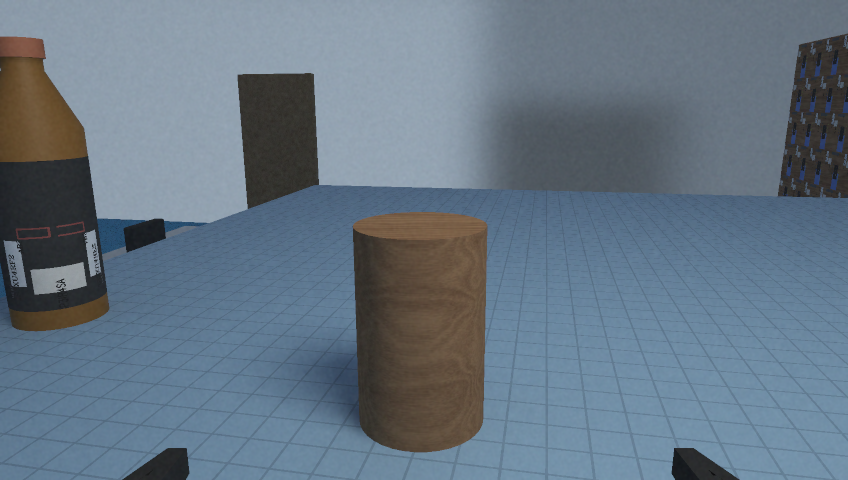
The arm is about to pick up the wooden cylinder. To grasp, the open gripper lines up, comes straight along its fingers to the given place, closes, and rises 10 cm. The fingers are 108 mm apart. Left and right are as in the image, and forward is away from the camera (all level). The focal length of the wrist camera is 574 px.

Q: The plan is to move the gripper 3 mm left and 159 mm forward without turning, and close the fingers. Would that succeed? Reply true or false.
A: true

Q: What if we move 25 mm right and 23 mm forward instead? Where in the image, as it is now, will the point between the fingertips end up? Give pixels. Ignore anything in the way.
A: [525, 407]

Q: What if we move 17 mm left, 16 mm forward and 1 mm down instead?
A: [359, 428]
